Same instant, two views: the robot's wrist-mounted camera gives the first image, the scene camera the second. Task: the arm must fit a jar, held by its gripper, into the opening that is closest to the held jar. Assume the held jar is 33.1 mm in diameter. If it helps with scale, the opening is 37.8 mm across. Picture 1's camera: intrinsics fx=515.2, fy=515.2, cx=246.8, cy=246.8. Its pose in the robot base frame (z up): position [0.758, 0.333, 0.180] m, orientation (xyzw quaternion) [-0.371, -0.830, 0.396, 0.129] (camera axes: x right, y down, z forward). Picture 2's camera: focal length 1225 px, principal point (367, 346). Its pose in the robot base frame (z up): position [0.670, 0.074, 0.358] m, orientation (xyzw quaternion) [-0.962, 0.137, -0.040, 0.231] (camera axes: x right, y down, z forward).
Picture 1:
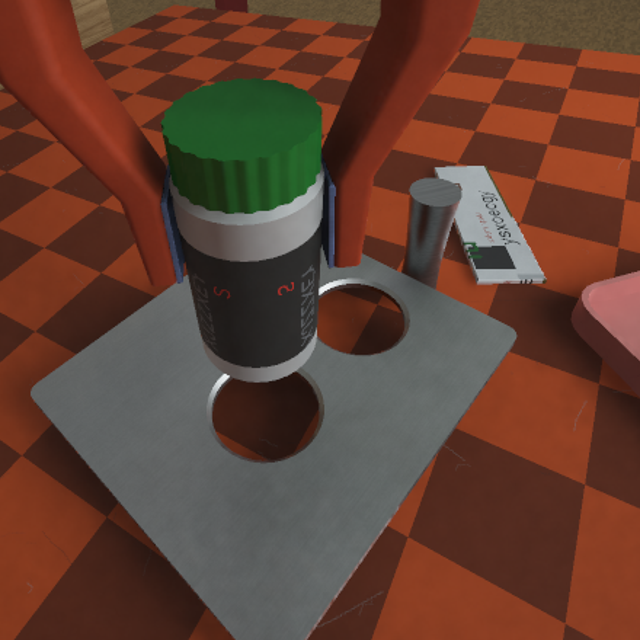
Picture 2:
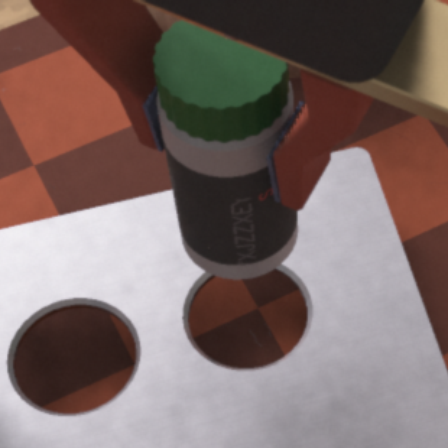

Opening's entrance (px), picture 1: (264, 405)
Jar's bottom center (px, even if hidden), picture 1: (259, 335)
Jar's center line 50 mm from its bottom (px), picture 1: (248, 201)
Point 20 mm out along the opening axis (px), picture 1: (261, 371)
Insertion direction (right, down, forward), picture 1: [0.08, 0.75, 0.65]
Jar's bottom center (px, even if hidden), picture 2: (240, 234)
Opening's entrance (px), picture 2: (247, 312)
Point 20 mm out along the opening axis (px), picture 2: (242, 280)
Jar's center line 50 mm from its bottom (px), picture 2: (227, 118)
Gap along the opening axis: 41 mm
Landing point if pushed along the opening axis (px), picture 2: (250, 304)
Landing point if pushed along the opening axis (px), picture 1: (267, 412)
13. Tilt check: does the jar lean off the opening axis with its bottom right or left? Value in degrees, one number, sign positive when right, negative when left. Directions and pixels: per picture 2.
-1
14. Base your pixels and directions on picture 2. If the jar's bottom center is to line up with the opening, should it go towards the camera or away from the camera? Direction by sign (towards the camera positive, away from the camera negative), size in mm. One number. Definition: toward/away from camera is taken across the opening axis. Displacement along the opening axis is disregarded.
3
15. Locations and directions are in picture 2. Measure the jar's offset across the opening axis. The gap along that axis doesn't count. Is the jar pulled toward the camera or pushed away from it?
pushed
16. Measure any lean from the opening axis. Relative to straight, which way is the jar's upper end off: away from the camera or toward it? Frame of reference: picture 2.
Its upper end is off away from the camera.
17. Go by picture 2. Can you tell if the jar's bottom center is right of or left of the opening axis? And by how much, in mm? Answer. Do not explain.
Right, 1 mm
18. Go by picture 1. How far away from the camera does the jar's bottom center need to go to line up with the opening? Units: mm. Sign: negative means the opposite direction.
3
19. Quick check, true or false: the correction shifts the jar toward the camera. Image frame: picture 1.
False
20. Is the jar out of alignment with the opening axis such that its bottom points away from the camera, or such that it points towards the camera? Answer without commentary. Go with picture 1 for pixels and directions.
Away
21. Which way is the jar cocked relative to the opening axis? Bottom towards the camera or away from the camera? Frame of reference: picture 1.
Away
